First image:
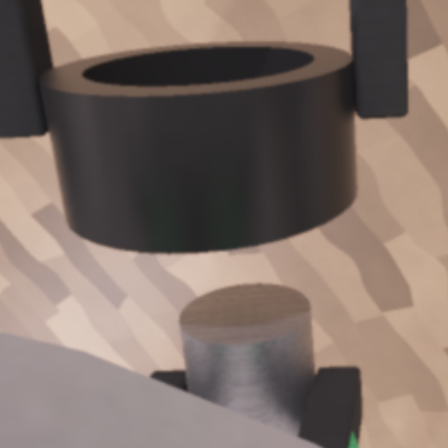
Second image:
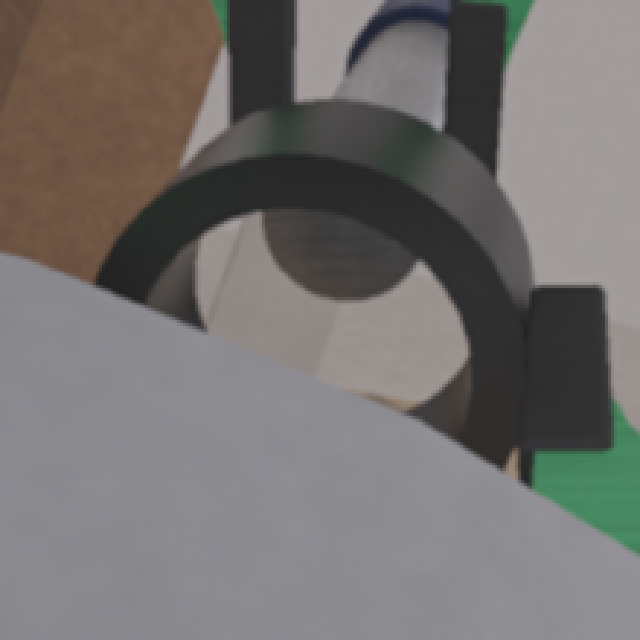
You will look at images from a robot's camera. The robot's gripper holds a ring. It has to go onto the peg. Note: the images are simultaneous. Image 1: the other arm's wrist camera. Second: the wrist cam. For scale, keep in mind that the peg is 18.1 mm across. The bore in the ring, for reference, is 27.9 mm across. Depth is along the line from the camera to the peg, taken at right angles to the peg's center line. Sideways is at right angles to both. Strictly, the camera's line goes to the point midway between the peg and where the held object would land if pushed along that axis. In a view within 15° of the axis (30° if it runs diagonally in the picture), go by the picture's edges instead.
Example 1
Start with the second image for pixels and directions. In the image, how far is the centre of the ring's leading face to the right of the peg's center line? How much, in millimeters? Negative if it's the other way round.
2.4
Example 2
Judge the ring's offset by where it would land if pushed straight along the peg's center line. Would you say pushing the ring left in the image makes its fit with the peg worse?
No
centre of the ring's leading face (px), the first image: (216, 198)
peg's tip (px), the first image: (245, 311)
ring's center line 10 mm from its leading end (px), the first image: (207, 123)
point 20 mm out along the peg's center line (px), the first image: (231, 173)
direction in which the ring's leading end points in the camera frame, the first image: [0.04, 0.93, 0.36]
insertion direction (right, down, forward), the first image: [0.04, 0.93, 0.37]
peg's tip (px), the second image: (344, 222)
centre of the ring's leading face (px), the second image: (339, 287)
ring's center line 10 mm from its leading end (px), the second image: (319, 332)
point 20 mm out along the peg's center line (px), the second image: (307, 296)
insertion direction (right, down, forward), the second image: [0.08, -0.20, 0.98]
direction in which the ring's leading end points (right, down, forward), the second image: [0.08, -0.20, 0.98]
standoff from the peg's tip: 16.5 mm
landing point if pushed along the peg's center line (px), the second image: (366, 227)
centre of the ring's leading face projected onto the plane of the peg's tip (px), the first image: (228, 310)
